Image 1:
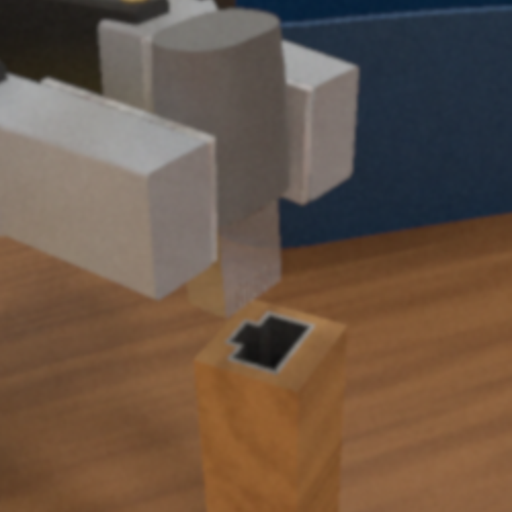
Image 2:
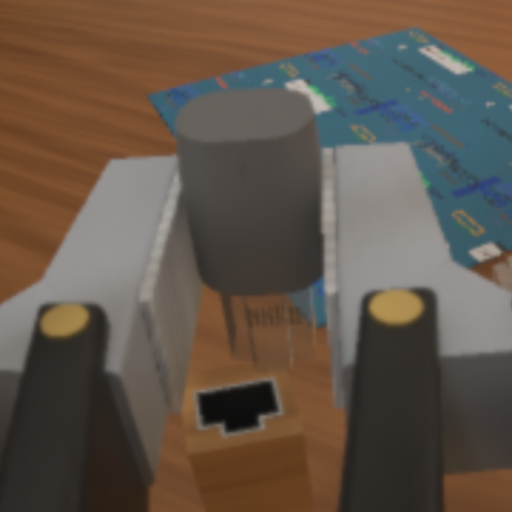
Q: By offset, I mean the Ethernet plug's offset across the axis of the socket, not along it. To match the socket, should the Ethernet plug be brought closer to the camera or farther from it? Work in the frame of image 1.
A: Farther
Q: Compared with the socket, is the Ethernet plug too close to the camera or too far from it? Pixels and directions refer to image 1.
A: Too close
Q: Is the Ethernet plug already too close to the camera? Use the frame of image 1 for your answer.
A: Yes
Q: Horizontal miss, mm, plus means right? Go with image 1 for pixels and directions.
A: -4.9 mm
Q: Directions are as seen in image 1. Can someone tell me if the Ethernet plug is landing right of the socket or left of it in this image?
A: It's landing left of it.
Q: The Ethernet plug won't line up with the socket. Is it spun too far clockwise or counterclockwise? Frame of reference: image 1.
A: It's spun 12° too far clockwise.
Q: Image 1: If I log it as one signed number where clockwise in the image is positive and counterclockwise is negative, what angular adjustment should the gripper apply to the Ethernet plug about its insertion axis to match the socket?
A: -12°
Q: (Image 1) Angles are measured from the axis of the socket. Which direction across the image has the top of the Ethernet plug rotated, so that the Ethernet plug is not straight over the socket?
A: Left
